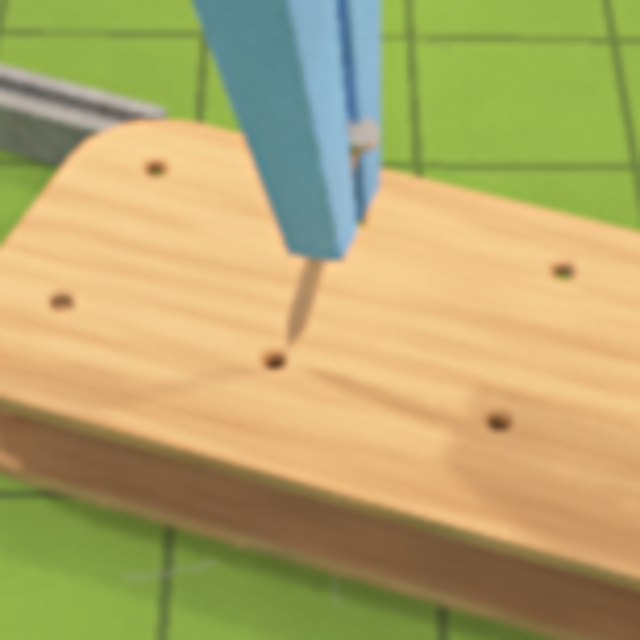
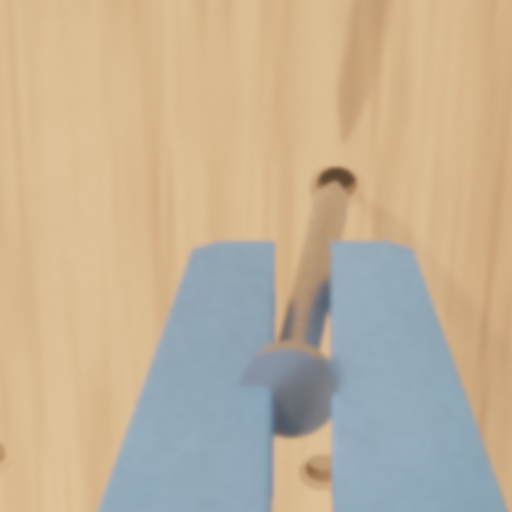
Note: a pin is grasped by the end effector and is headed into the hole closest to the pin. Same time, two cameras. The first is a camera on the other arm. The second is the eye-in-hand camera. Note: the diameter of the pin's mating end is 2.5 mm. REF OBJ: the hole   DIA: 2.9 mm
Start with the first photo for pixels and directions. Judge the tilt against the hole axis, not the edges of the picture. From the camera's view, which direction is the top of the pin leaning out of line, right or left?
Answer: Right
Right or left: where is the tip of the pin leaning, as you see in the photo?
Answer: left
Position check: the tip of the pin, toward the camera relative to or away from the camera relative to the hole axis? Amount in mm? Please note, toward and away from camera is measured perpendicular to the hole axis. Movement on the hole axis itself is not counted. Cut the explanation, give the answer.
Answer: toward, 1 mm
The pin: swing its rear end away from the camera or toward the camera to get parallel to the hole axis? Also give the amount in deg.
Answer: away, 1 degree
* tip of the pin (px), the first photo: (289, 347)
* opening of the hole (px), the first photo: (274, 358)
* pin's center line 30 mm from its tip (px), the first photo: (348, 147)
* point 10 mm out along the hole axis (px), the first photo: (275, 292)
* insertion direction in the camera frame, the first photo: [-0.05, 0.81, 0.58]
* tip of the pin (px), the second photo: (335, 183)
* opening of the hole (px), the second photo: (336, 187)
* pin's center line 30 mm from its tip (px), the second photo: (293, 372)
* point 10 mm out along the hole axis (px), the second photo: (333, 266)
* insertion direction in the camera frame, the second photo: [0.04, -0.57, 0.82]
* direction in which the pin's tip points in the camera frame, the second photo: [0.10, -0.40, 0.91]
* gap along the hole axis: 2 mm
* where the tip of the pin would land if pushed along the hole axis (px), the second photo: (336, 166)
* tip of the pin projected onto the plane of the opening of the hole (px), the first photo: (289, 361)
